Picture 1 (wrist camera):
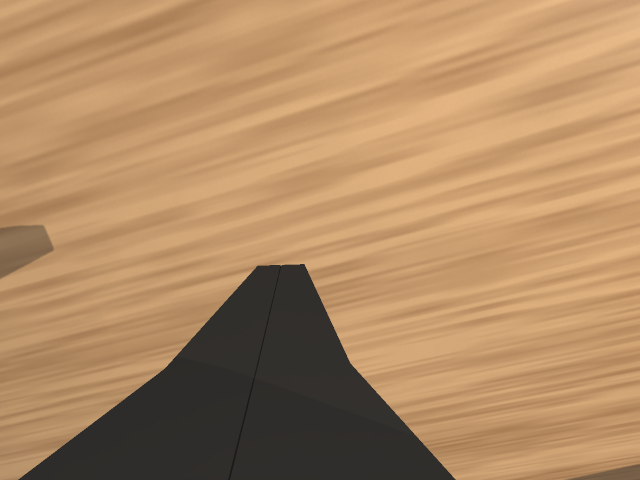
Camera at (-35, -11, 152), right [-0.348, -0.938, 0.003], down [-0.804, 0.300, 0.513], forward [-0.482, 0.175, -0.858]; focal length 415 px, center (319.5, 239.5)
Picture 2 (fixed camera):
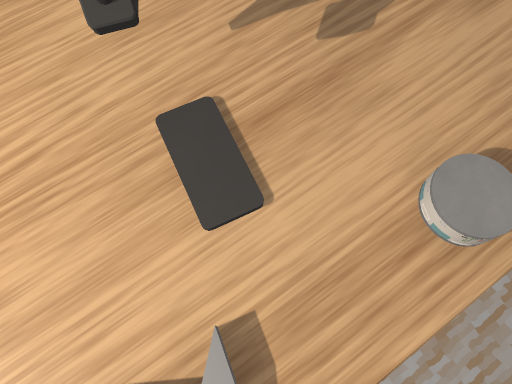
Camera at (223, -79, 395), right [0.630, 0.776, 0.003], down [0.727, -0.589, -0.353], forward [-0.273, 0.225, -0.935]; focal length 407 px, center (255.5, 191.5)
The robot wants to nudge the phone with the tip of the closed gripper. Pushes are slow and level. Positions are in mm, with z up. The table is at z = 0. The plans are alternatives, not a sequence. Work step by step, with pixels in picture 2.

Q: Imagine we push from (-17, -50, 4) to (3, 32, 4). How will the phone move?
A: Center of mass: (208, 160)
Path: (134, 141) to (206, 112)
Looking along the push, its line passes 53 mm left of the center of mass.
Pushing on the left turns it clockwise.
Answer: It slides, and turns clockwise by about 35° (seen from above).

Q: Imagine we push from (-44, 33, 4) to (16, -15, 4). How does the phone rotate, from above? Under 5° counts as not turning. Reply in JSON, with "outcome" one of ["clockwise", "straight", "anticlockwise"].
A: Center of mass: (208, 160)
Path: (183, 84) to (179, 145)
Looking along the push, its line passes 32 mm right of the center of mass.
Pushing on the right turns it counterclockwise.
Answer: {"outcome": "anticlockwise"}

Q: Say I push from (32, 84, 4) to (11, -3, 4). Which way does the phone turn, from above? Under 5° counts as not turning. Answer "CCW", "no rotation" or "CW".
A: Center of mass: (208, 160)
Path: (259, 104) to (185, 135)
Looking along the push, its line passes 37 mm right of the center of mass.
Pushing on the right turns it counterclockwise.
Answer: CCW

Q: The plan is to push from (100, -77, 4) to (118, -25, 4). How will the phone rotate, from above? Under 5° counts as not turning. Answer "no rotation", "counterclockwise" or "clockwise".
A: Center of mass: (208, 160)
Path: (176, 239) to (230, 221)
Looking along the push, its line passes 72 mm right of the center of mass.
Pushing on the right turns it counterclockwise.
Answer: counterclockwise

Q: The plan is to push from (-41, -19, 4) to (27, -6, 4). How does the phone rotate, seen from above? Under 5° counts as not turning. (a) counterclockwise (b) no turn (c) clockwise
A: Center of mass: (208, 160)
Path: (146, 111) to (192, 147)
The line of the push goes through the center of mass.
That leaves almost no lever to turn it.
Answer: b

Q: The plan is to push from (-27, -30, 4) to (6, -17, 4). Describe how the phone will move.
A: Center of mass: (208, 160)
Path: (144, 125) to (171, 139)
Looking along the push, its line passes 2 mm left of the center of mass.
The fingertip meets that side 55° from head-on, so it slides along it, and the force ends up left of the center of mass.
That turns it clockwise.
Answer: It slides, and turns clockwise by about 10° (seen from above).
